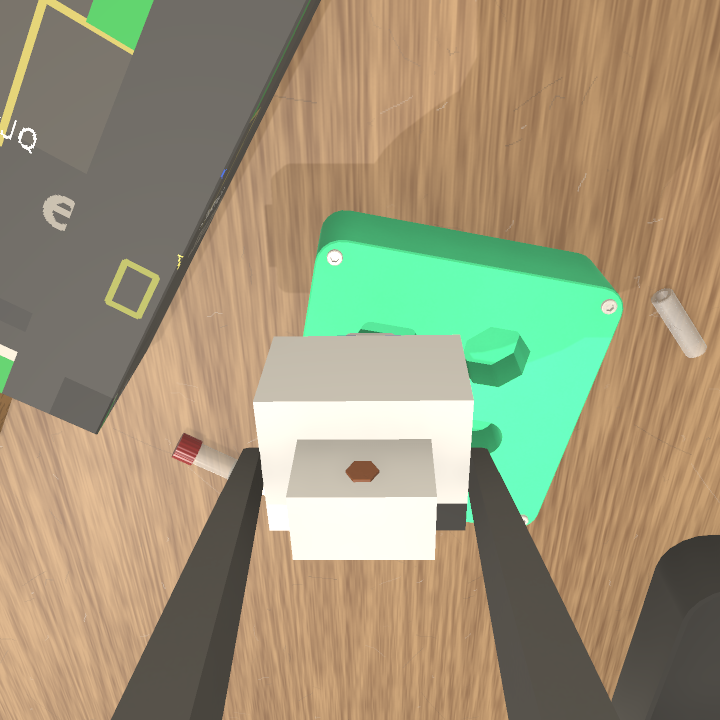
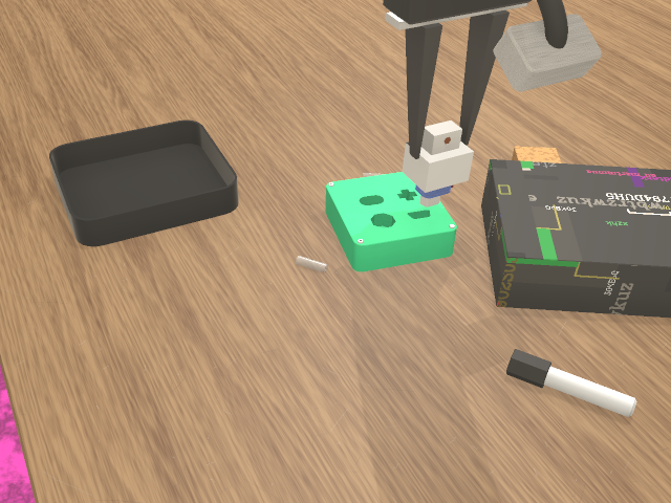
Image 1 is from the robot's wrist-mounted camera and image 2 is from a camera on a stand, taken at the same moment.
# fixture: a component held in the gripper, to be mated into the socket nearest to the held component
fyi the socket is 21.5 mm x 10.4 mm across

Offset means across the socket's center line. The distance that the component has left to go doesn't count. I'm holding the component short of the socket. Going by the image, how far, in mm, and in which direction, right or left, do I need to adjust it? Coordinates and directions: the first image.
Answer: 5.2 mm, right
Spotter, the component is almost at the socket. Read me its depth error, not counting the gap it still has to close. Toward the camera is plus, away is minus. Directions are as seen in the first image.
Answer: +6.4 mm
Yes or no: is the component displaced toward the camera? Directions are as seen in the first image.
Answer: Yes
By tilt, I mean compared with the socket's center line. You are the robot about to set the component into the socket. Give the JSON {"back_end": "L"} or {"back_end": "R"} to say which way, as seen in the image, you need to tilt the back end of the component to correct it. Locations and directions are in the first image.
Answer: {"back_end": "R"}
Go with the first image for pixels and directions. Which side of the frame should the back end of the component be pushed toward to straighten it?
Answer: Right
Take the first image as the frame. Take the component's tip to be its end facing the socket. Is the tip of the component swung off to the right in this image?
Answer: Yes.
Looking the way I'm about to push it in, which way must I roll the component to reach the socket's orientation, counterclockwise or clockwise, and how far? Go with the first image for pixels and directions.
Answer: Clockwise, 12°.
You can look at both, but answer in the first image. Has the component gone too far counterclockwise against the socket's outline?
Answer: Yes
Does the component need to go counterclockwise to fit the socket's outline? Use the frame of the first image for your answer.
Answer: No
